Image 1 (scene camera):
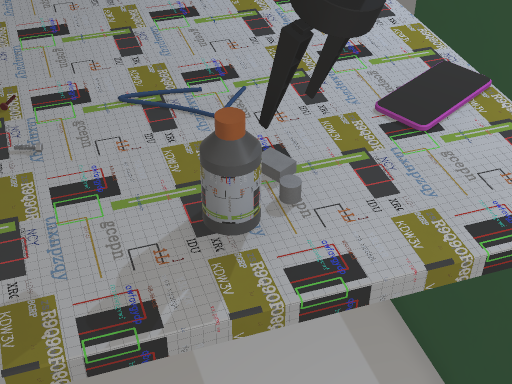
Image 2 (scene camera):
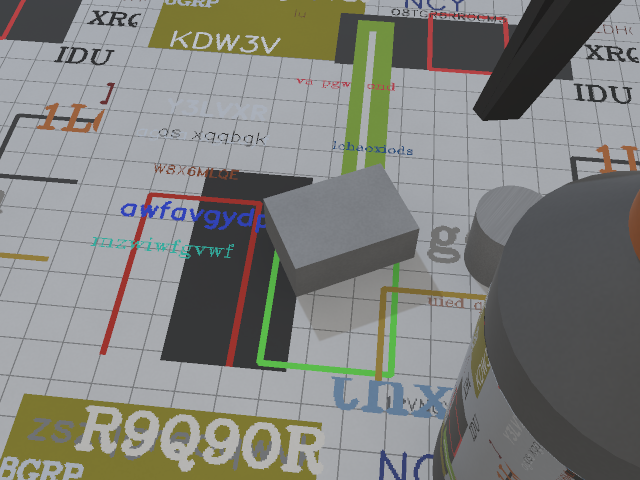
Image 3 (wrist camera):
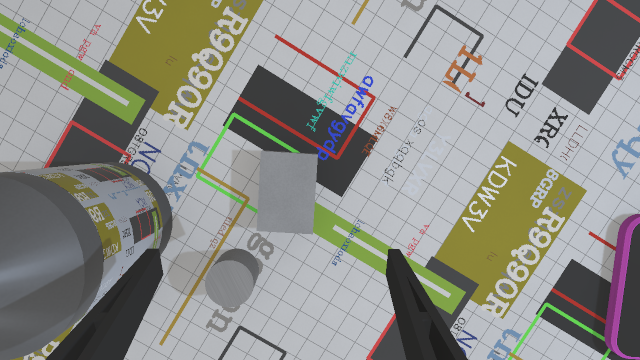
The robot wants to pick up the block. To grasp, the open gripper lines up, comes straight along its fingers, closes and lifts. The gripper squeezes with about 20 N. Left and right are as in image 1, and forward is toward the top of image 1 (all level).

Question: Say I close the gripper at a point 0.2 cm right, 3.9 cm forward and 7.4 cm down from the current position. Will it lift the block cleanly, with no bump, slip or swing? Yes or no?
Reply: No
